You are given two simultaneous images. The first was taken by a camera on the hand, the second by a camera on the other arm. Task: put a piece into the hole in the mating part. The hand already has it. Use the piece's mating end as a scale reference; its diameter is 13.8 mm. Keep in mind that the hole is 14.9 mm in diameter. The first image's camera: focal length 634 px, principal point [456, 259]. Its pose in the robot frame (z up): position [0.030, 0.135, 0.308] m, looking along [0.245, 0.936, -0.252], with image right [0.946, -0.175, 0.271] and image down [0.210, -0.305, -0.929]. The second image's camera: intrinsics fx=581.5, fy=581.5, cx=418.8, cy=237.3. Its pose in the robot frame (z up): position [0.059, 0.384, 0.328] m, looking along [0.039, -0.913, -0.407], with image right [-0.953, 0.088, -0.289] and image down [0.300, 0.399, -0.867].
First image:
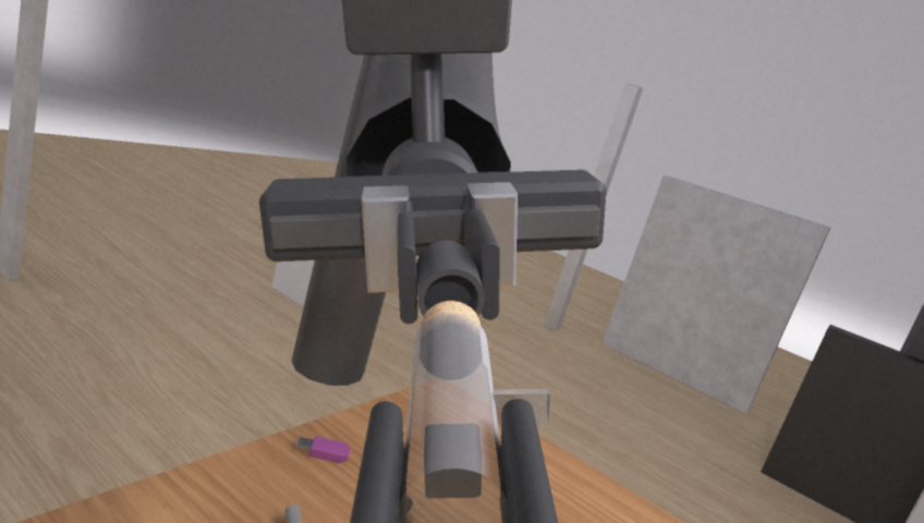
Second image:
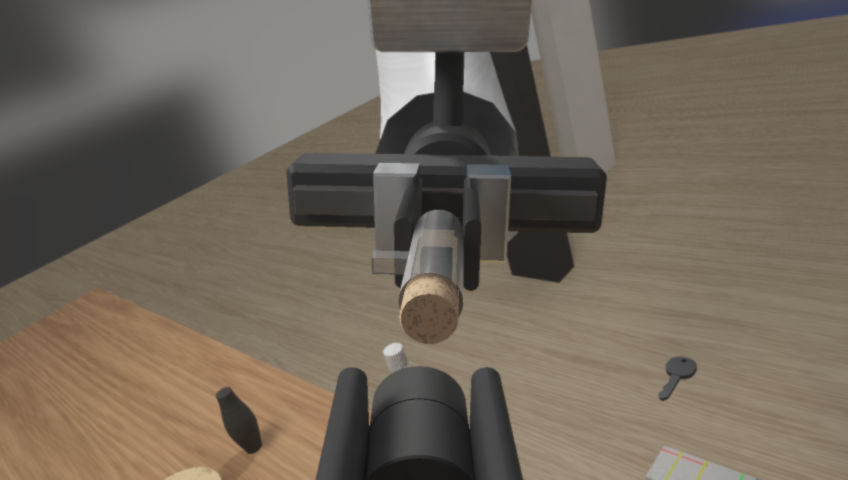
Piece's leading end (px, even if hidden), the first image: [450, 327]
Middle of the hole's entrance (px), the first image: [451, 300]
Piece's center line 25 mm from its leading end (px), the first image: [451, 386]
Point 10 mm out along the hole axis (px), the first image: [454, 315]
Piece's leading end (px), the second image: [428, 319]
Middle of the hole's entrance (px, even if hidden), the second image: [419, 406]
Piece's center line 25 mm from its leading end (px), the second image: [433, 275]
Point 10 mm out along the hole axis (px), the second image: [419, 376]
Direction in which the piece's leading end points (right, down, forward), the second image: [-0.07, 0.35, -0.93]
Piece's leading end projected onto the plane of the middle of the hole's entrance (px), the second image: [430, 385]
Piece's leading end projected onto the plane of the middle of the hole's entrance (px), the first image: [443, 284]
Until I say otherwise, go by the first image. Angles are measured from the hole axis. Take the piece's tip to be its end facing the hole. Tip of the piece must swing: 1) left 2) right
1
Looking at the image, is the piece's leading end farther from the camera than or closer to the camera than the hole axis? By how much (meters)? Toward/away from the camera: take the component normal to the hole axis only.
0.0051 m closer
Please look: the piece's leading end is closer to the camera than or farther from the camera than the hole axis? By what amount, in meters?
0.0051 m closer
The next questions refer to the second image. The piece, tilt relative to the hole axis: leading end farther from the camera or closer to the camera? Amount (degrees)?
1 degree closer
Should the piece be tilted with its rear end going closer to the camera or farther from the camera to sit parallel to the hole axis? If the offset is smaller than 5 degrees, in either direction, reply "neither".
neither
